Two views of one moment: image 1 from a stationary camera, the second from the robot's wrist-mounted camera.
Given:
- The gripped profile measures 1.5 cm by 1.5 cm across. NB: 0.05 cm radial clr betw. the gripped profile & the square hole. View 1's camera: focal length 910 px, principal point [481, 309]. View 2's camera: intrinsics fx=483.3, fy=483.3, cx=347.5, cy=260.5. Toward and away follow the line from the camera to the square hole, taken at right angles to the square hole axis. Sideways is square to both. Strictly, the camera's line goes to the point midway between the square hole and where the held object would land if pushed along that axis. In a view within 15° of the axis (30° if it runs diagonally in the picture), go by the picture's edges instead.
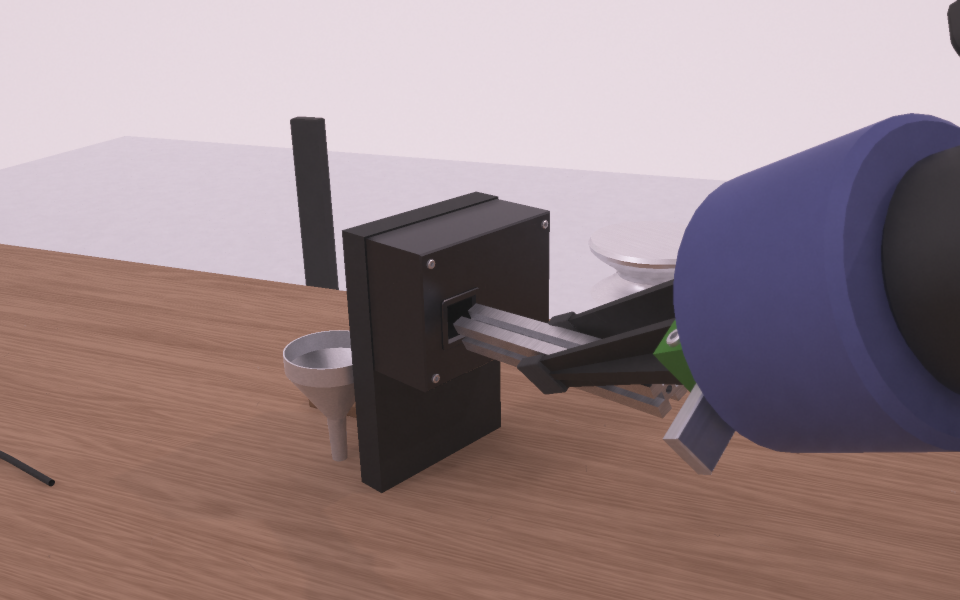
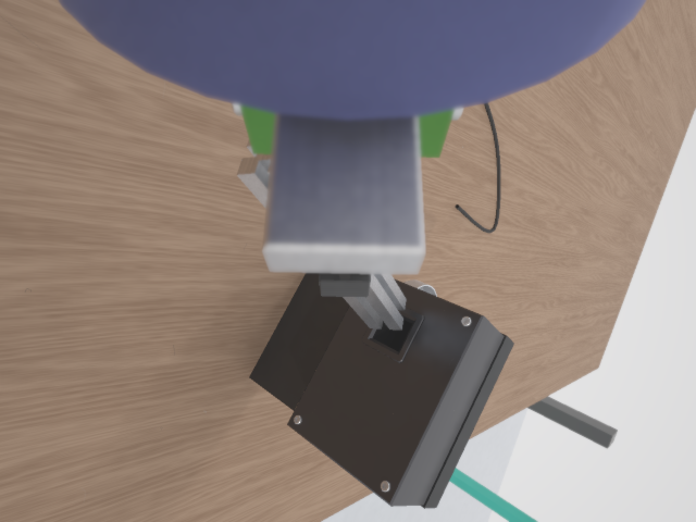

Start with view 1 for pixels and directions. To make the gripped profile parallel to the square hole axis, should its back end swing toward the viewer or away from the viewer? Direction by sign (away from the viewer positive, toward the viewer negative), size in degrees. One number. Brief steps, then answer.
If it were straight, the gripped profile would be seen about 50° from end-on
It's seen about 40° from end-on
Its back end leans 50 - 40 = 10° toward the viewer, so its tip points away from the viewer
Final answer: +10
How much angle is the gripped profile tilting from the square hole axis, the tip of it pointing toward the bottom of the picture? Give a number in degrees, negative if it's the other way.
+1
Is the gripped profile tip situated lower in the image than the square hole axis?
yes
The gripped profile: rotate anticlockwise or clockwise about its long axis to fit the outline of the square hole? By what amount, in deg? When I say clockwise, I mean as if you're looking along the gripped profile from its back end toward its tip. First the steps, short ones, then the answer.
Across its tip, its midline runs from [459, 336] to [482, 316]
Matched to the square hole, that would run from [458, 331] to [484, 322]
So it's rolled about 23° anticlockwise
Final answer: clockwise, 23 degrees
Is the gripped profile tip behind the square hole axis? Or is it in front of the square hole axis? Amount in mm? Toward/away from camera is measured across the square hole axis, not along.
in front, 4.7 mm
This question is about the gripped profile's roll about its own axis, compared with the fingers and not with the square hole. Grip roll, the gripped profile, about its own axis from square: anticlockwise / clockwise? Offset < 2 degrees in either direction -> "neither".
clockwise
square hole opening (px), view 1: [462, 319]
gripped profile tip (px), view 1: [471, 326]
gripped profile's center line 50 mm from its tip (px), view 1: [546, 350]
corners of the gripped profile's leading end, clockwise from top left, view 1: [452, 324], [476, 303], [489, 328], [466, 349]
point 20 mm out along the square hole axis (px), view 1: [494, 330]
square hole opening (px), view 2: [391, 328]
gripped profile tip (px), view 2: [388, 313]
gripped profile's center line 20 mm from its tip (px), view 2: [375, 295]
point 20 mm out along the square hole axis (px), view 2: [372, 316]
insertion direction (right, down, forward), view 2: [0.50, 0.38, 0.78]
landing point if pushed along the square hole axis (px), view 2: [397, 320]
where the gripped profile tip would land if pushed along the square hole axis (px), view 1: [454, 320]
